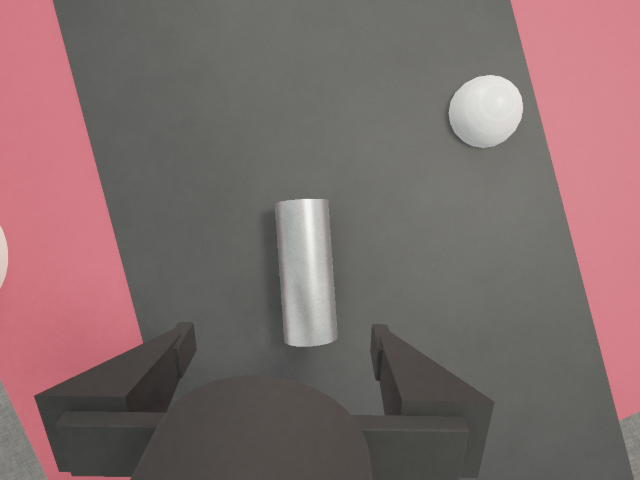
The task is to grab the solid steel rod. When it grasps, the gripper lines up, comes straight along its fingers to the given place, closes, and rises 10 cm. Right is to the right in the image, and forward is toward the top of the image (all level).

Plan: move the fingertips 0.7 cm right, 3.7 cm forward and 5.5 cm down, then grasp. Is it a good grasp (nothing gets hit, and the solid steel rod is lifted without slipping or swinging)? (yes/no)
yes

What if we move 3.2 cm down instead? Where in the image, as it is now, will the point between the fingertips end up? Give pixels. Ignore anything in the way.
(289, 321)
